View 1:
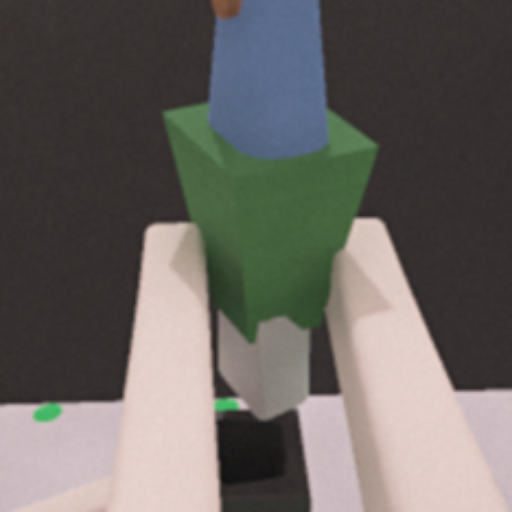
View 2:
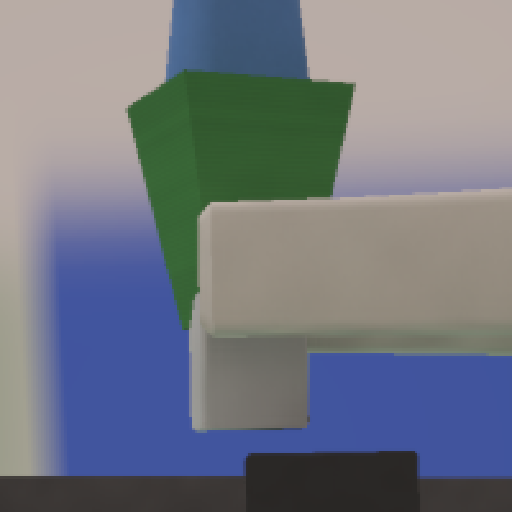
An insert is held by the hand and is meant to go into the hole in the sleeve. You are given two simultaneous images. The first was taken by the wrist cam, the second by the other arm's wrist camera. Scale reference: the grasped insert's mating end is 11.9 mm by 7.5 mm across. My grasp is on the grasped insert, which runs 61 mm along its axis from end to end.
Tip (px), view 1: (265, 388)
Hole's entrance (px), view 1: (251, 450)
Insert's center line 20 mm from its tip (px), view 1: (266, 244)
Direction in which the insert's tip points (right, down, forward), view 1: [0.04, 0.89, 0.46]
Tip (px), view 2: (244, 429)
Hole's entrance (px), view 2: (328, 453)
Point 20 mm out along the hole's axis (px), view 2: (324, 257)
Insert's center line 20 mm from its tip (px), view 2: (240, 236)
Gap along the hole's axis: 2.7 mm
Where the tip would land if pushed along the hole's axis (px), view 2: (245, 455)
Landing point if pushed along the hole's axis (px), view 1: (265, 407)

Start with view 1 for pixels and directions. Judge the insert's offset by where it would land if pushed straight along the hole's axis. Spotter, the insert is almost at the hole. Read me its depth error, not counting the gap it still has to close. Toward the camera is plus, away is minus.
-8.6 mm

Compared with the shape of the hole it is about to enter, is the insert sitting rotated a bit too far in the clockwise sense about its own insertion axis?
No

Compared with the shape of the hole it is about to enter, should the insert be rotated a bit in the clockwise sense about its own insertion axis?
Yes
